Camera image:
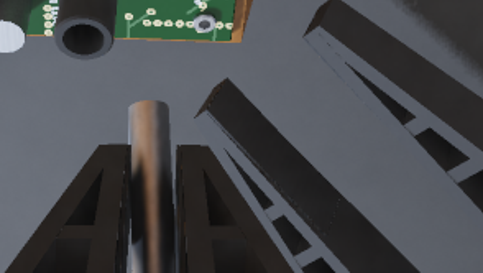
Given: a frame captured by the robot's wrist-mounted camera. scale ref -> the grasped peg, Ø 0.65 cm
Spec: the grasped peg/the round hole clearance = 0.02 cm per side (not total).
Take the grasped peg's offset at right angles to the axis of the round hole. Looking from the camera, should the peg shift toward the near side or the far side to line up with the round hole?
Near side
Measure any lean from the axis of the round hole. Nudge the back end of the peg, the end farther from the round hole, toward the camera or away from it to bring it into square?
Toward the camera
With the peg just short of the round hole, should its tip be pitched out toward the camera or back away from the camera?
Back away from the camera
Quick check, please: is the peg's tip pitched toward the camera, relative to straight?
Yes
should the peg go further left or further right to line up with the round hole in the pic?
further left
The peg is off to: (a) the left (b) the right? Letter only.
b
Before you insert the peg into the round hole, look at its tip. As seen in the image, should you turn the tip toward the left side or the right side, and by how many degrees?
The right side, 5 degrees
